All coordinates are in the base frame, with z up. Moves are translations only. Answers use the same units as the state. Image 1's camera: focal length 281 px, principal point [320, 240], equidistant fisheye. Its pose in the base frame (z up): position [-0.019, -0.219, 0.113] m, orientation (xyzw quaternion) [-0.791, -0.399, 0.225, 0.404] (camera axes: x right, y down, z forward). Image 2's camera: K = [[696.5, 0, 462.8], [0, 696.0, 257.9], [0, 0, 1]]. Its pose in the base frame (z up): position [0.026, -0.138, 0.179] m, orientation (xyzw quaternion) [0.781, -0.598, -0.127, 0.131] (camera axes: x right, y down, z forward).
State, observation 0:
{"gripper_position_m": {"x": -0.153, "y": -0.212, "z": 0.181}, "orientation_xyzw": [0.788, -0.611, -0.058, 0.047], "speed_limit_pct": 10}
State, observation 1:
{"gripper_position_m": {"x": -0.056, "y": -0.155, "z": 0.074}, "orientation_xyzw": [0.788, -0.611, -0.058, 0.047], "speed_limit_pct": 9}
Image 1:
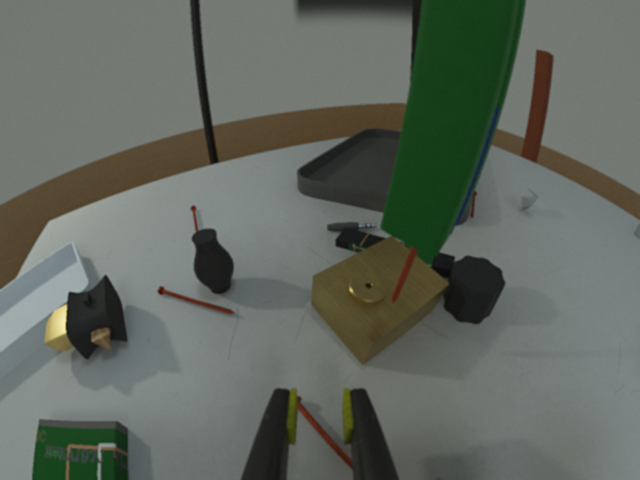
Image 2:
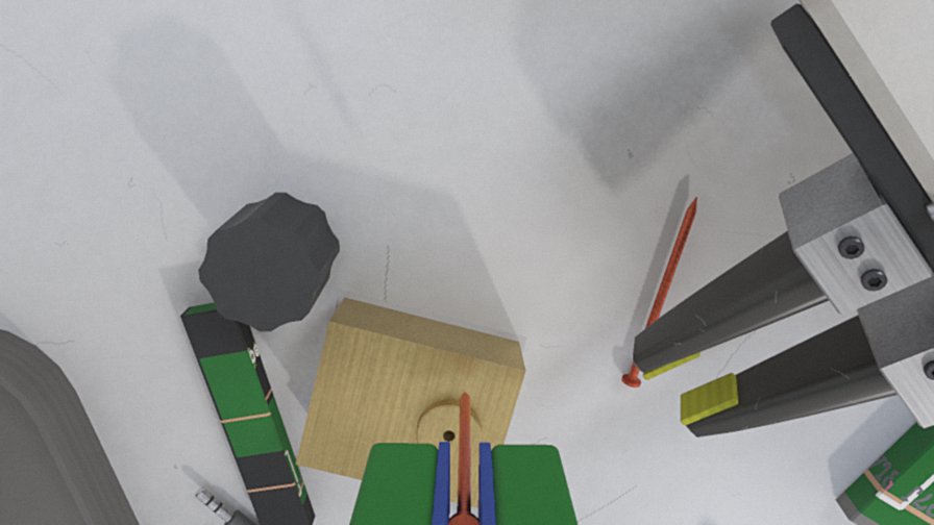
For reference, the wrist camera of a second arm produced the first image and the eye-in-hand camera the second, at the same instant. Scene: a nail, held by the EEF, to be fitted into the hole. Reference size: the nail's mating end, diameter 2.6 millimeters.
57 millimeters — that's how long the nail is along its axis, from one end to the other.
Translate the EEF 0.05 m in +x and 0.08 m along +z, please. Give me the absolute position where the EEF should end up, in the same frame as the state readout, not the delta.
{"x": -0.006, "y": -0.155, "z": 0.154}
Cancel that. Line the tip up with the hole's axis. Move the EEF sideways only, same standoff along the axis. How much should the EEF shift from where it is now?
{"x": -0.014, "y": 0.001, "z": 0.002}
